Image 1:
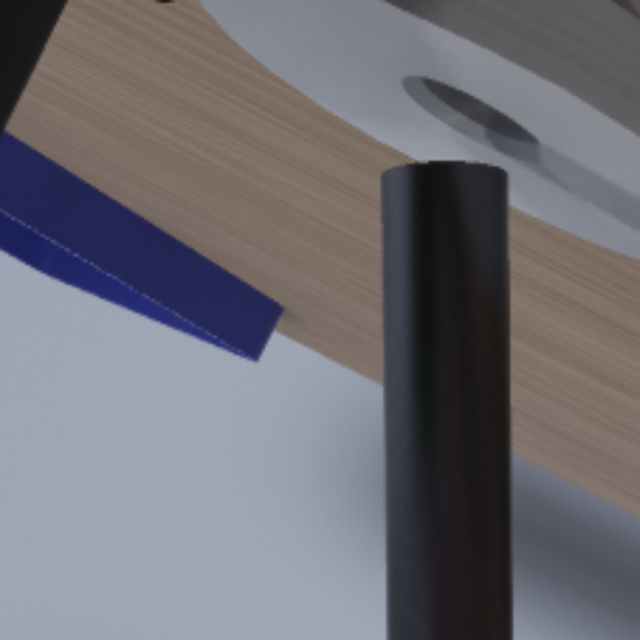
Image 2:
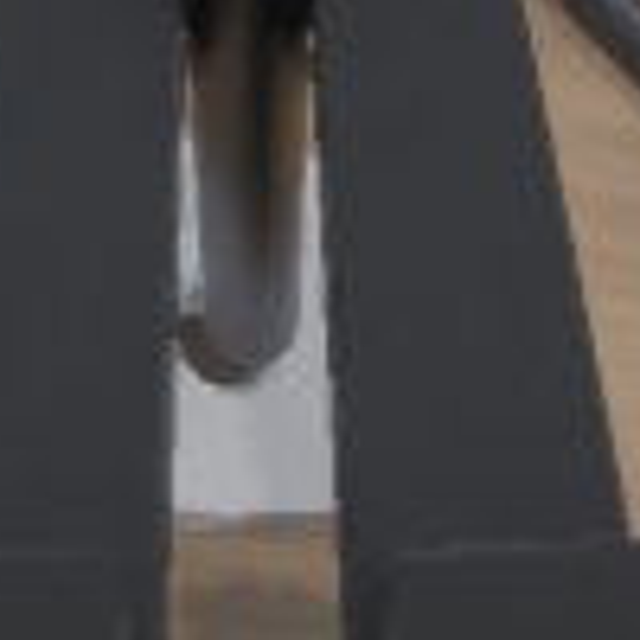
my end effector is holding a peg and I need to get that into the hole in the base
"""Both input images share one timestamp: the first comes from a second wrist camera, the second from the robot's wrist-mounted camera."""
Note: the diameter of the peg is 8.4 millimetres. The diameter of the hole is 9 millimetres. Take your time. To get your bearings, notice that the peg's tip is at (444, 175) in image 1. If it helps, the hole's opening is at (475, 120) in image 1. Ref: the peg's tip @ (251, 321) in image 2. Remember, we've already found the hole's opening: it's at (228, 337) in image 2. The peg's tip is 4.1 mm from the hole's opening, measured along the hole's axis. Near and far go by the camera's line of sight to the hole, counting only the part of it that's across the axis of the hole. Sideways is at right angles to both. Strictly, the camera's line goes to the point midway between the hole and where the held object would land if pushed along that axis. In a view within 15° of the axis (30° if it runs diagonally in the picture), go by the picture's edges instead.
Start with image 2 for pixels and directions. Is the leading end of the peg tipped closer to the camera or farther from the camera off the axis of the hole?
farther
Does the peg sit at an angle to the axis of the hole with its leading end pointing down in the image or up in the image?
down
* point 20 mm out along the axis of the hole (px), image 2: (340, 255)
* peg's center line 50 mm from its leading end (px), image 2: (248, 35)
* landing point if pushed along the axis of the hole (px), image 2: (230, 336)
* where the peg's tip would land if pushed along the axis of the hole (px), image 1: (473, 119)
